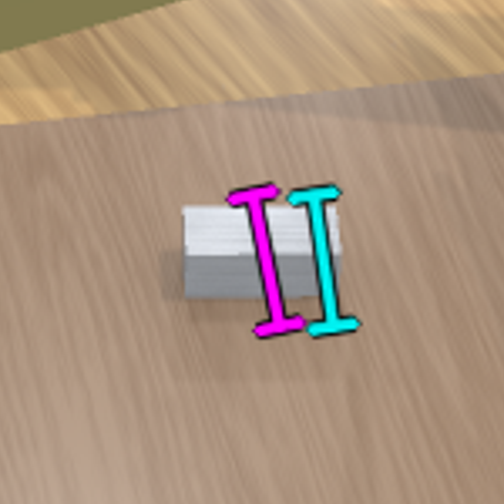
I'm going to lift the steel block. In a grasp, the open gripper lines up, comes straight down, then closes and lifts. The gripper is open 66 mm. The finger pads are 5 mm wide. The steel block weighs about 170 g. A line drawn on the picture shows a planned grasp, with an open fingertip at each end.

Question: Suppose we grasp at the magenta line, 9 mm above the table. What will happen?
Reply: It's held firmly, and lifts cleanly.
